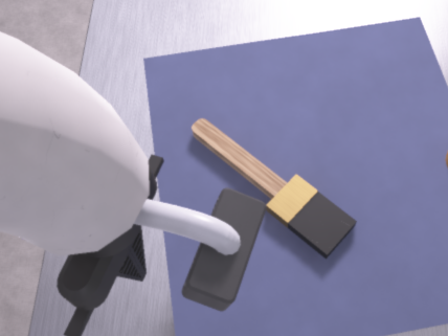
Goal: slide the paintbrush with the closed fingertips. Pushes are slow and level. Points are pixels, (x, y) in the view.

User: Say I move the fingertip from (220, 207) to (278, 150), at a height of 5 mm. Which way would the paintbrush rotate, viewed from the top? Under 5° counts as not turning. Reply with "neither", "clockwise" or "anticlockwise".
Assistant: clockwise
